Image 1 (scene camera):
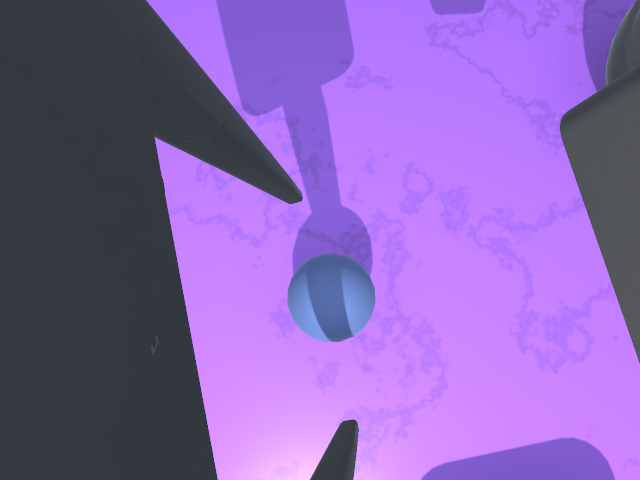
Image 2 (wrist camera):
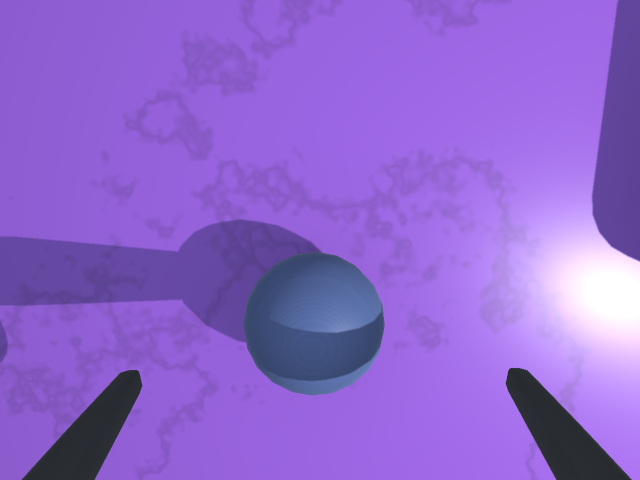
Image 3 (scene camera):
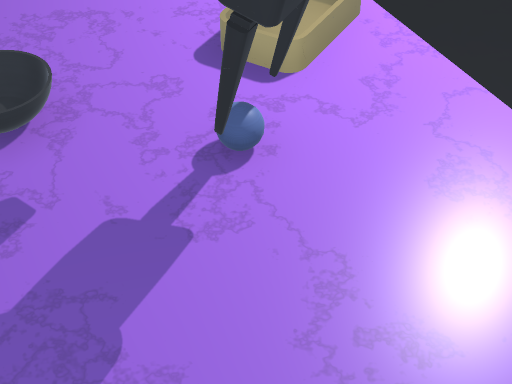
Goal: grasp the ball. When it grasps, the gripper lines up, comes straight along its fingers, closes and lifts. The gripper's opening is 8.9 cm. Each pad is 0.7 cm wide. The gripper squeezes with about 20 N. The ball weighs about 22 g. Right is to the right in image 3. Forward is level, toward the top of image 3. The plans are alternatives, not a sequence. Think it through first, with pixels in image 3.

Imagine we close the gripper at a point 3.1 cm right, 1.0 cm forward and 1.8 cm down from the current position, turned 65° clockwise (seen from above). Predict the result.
Open fingertips: [231, 111] and [337, 113]
Their height above the table: 2.7 cm
Way in: a finger hits the ball at [230, 104].
Answer: A finger hits the ball on the way in.

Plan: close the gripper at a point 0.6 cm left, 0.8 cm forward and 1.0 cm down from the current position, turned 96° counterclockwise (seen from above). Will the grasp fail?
Open fingertips: [192, 95] and [290, 118]
Their height above the table: 3.5 cm
Way in: clear.
The fingers overlap it by 0.5 cm from their tips.
They meet a corner or a slope.
That's too steep for friction to hold.
Answer: Yes.

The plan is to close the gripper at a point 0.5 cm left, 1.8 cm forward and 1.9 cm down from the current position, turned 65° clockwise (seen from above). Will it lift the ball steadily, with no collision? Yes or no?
Open fingertips: [190, 107] and [294, 109]
Their height above the table: 2.6 cm
Way in: clear.
The fingers overlap it by 1.3 cm from their tips.
They only catch its edge, so the first finger pushes it aside.
Answer: No

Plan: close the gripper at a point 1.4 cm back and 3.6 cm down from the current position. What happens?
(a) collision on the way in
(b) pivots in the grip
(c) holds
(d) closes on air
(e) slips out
Open fingertips: [221, 178] and [272, 119]
Their height above the table: 0.9 cm
Way in: clear.
The fingers overlap it by 2.5 cm from their tips.
They meet a corner or a slope.
That's too steep for friction to hold.
Answer: e
